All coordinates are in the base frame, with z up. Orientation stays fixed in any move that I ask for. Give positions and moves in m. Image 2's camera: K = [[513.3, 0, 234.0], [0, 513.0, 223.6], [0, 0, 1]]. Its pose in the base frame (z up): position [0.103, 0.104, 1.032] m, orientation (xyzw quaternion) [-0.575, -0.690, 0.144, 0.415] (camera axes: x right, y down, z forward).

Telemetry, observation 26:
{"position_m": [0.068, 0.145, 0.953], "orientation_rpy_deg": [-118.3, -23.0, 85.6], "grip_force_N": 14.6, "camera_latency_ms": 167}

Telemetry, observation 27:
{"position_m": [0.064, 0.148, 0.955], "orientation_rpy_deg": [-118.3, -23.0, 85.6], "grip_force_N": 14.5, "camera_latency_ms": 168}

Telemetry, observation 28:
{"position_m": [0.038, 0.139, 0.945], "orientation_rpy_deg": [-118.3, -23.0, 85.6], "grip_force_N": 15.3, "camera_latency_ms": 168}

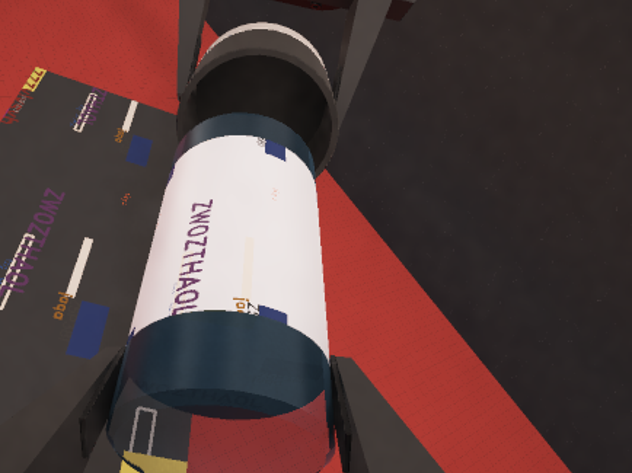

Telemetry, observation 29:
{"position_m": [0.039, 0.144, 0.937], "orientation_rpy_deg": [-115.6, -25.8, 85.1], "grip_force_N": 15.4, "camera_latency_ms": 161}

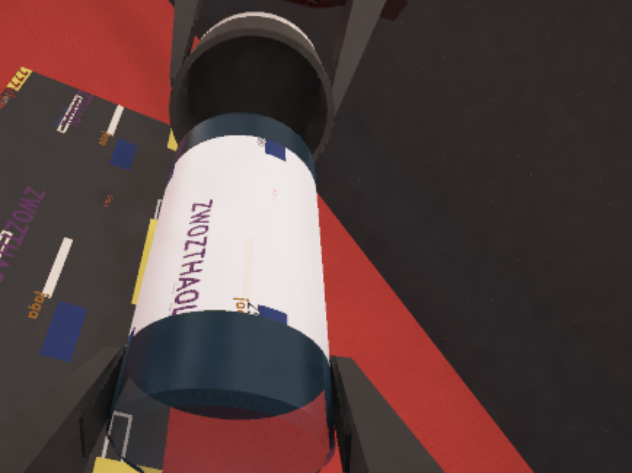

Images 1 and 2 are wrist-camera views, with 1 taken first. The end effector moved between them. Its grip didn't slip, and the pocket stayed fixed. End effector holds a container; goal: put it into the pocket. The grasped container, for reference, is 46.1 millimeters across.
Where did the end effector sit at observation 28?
[0.038, 0.139, 0.945]
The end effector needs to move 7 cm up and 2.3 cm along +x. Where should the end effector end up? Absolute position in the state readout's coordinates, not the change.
[0.062, 0.144, 1.007]
